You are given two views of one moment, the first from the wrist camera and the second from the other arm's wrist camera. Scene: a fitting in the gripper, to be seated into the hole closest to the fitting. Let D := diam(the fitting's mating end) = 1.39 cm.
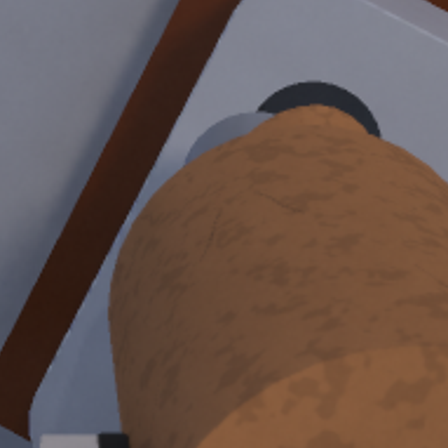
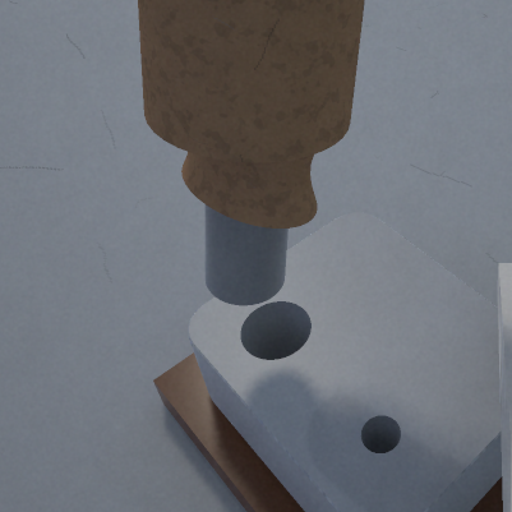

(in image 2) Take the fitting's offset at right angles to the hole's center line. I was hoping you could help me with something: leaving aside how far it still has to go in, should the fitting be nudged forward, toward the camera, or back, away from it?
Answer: back
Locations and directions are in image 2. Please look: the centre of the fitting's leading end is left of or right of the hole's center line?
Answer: left
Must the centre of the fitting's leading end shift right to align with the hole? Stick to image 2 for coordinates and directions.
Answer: yes
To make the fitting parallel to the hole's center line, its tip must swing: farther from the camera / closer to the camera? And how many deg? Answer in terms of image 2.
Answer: farther, 6.5°
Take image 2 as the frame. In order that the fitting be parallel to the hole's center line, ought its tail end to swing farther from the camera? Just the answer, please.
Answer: no
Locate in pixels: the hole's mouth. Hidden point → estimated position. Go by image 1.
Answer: (313, 149)
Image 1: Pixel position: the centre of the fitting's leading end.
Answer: (252, 180)
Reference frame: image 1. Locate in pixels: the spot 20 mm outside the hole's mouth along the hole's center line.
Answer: (298, 191)
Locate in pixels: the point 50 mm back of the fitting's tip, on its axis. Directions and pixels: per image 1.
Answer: (329, 390)
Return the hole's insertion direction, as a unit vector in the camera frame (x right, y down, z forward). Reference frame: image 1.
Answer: [0.22, -0.20, 0.96]
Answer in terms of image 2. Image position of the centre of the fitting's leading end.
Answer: (245, 280)
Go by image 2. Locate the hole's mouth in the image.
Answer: (276, 329)
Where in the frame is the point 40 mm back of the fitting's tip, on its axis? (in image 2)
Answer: (252, 76)
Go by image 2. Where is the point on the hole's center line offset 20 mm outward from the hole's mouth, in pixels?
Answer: (261, 264)
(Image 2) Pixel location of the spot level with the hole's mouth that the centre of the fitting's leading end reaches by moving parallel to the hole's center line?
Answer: (261, 345)
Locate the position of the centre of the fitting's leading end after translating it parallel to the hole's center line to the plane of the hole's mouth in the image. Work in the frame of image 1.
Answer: (271, 138)
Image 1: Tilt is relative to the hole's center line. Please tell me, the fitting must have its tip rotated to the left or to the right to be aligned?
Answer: To the right.
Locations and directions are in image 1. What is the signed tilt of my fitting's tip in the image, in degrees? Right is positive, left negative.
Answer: -12.2°
